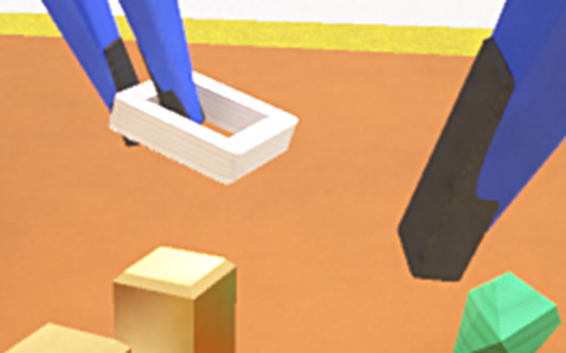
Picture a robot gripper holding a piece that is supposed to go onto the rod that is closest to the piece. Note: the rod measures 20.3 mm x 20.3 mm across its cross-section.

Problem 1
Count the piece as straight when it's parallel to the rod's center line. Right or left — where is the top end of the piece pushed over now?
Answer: It is pushed over to the right.

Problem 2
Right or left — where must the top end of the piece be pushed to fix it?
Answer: It must be pushed to the left.

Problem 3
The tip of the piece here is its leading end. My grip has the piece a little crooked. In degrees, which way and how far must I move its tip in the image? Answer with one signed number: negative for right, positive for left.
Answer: -16°

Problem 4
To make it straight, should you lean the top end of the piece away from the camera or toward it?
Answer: away

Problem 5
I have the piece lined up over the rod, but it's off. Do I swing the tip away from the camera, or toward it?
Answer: Toward the camera.

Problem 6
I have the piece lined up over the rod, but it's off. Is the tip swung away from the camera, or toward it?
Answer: Away from the camera.

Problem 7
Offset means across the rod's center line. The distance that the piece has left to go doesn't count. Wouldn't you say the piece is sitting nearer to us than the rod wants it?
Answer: No

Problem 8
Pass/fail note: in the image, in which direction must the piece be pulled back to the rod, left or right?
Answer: Left

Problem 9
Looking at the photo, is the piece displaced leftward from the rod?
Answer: No

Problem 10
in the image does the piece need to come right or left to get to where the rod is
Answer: left
